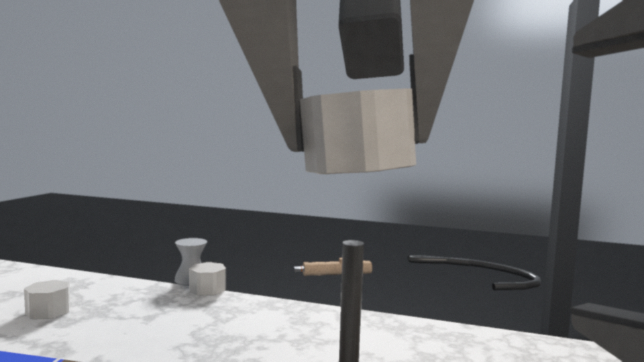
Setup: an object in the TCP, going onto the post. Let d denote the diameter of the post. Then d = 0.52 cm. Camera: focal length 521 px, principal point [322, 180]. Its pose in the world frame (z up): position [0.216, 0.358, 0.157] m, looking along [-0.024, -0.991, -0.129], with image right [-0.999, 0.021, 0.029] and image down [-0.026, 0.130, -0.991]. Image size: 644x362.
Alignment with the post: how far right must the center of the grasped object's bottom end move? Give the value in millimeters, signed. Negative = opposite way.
-1
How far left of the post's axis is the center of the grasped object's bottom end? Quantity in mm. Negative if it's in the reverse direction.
-1
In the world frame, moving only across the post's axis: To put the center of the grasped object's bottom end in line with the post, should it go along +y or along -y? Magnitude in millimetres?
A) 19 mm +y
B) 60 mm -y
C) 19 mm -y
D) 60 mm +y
A
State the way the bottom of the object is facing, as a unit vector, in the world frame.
[-0.11, 0.02, -0.99]
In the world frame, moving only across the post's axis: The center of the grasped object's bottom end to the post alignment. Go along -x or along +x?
+x
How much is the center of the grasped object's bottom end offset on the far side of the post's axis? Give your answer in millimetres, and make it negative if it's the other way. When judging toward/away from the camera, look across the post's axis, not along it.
20
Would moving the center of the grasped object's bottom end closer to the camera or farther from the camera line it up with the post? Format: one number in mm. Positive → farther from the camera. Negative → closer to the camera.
-20
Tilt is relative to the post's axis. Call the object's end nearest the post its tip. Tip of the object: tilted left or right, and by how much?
Right by 6°
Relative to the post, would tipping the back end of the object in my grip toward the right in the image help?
Yes
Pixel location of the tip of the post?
[353, 242]
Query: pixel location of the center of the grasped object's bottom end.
[361, 167]
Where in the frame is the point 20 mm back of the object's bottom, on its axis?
[356, 95]
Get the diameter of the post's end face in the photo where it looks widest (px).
21 px
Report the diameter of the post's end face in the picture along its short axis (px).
5 px
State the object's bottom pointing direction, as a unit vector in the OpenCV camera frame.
[0.08, 0.99, 0.11]
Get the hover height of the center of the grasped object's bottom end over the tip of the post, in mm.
17 mm
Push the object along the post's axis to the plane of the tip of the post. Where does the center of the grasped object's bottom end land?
[359, 226]
